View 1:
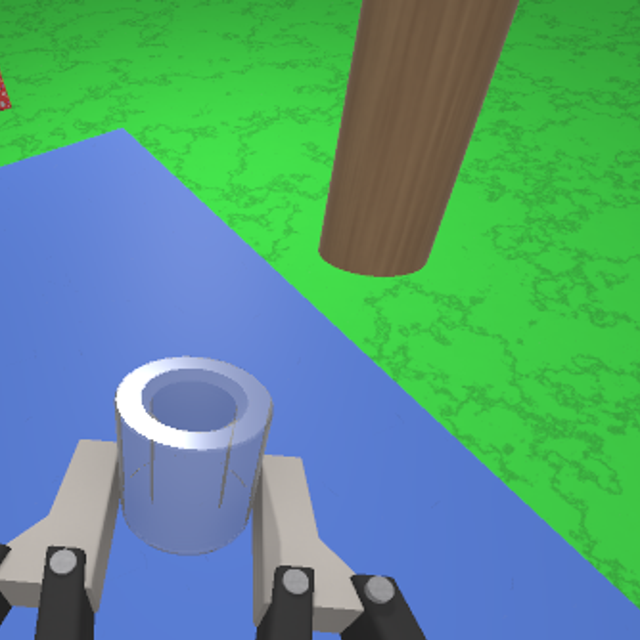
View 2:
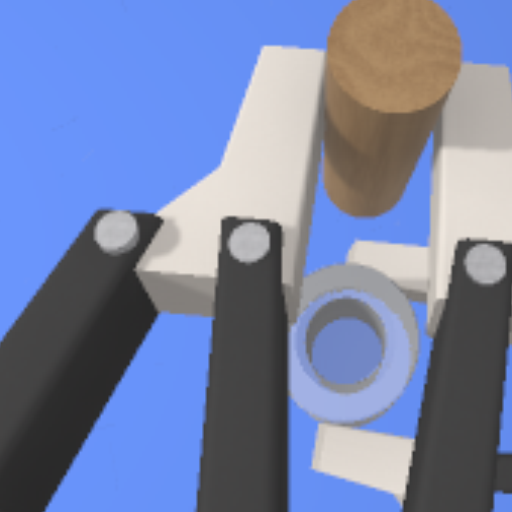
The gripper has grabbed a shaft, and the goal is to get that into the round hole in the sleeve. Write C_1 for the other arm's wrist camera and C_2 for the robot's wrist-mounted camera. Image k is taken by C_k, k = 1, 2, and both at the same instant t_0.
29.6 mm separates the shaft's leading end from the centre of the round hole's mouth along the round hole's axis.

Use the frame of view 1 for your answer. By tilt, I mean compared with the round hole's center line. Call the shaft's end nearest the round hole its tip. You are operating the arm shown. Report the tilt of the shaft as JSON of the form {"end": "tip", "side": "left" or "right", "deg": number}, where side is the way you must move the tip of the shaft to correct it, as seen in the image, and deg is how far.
{"end": "tip", "side": "left", "deg": 4}

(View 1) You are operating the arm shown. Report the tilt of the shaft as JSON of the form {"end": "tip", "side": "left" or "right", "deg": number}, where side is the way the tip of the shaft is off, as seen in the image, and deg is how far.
{"end": "tip", "side": "right", "deg": 4}

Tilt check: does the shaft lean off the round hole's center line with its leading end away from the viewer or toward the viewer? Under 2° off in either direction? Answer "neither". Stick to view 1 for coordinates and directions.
Away

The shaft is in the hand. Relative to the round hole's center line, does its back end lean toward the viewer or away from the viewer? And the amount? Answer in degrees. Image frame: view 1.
Toward, 4°

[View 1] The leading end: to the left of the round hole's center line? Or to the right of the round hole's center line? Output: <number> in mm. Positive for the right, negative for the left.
25

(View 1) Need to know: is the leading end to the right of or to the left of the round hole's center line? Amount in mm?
Right, 25 mm
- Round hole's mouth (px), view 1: (194, 397)
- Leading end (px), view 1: (371, 253)
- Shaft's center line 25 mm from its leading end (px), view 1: (429, 32)
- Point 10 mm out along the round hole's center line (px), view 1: (198, 352)
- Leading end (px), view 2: (364, 176)
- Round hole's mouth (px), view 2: (345, 338)
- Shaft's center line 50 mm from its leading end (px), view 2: (388, 76)
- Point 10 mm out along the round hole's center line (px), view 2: (345, 331)
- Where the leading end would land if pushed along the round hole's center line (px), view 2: (363, 220)
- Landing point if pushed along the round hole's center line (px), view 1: (322, 407)

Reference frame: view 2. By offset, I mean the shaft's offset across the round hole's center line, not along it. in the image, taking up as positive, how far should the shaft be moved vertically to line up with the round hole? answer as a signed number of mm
-25 mm

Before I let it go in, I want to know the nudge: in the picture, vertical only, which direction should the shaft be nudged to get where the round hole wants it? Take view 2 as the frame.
Down

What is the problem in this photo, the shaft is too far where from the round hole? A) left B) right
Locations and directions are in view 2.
B
